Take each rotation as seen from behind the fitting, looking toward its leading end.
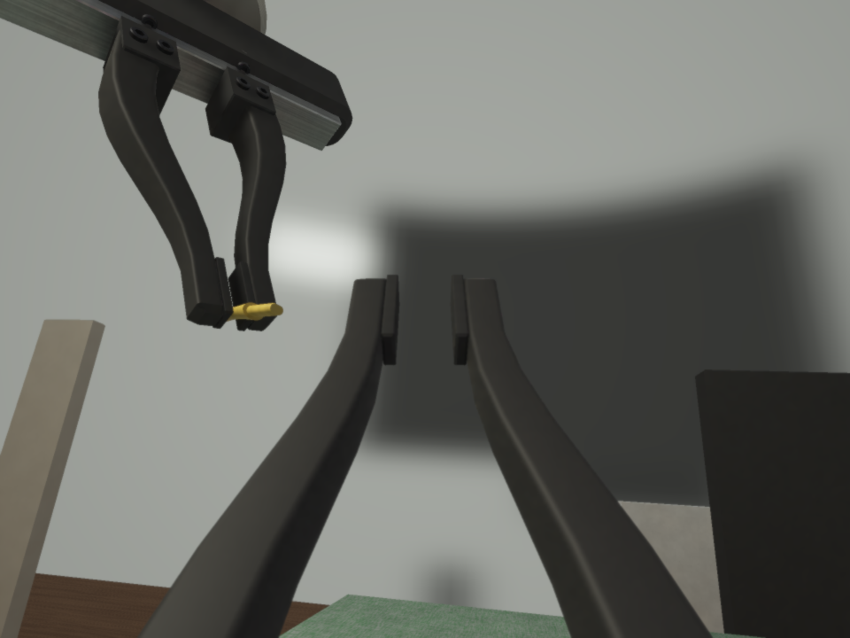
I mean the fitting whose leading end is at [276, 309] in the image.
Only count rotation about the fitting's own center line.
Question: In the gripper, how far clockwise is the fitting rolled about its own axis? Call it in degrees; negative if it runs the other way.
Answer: -18
